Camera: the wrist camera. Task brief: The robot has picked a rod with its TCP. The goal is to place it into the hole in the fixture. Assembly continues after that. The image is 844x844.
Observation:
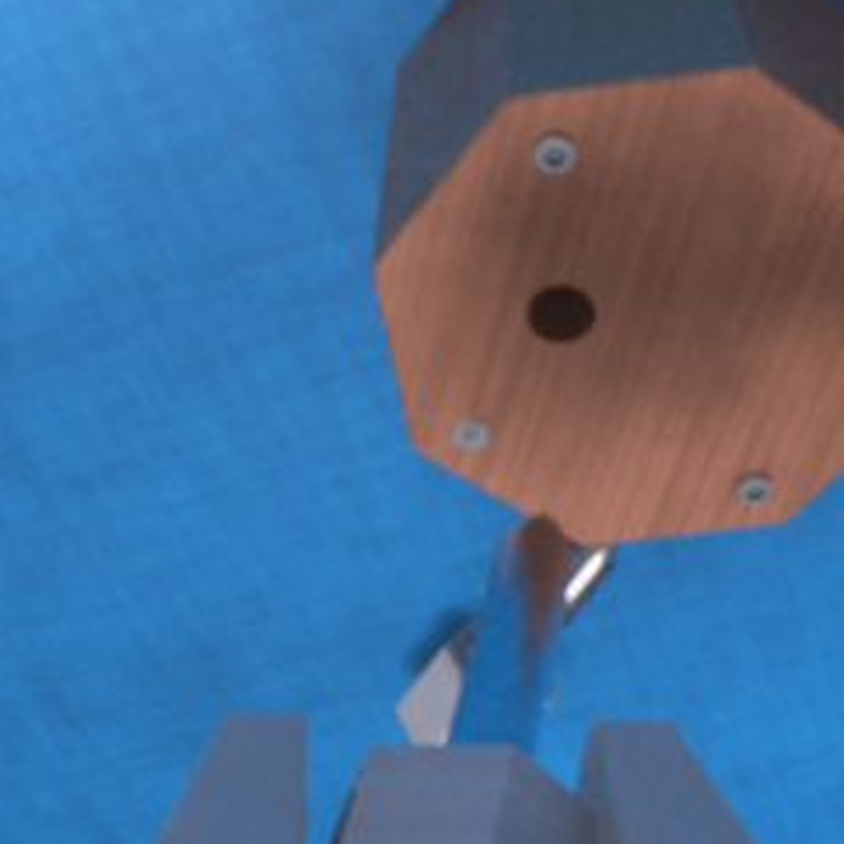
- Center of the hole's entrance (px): (561, 314)
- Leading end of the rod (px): (543, 522)
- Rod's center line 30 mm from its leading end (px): (484, 770)
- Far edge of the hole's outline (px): (561, 343)
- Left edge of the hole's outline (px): (526, 315)
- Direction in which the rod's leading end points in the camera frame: [0.24, -0.59, 0.77]
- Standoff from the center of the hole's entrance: 37 mm
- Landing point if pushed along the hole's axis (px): (539, 304)
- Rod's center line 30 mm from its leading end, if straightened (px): (546, 765)
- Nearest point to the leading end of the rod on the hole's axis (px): (569, 533)
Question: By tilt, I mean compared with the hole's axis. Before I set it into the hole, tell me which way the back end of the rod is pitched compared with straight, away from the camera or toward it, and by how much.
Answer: Away from the camera by 2°
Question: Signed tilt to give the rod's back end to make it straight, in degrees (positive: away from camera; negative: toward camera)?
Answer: -2°
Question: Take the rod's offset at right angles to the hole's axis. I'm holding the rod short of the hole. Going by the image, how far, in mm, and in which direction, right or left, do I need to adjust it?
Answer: 2 mm, right
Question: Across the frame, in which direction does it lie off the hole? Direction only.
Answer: left
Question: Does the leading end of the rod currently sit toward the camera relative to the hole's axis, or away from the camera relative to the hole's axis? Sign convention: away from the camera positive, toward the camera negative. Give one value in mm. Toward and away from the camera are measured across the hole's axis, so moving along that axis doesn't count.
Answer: -1
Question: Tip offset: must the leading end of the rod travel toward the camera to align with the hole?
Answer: No
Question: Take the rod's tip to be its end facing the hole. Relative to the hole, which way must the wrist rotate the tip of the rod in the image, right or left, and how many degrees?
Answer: Left, 10 degrees
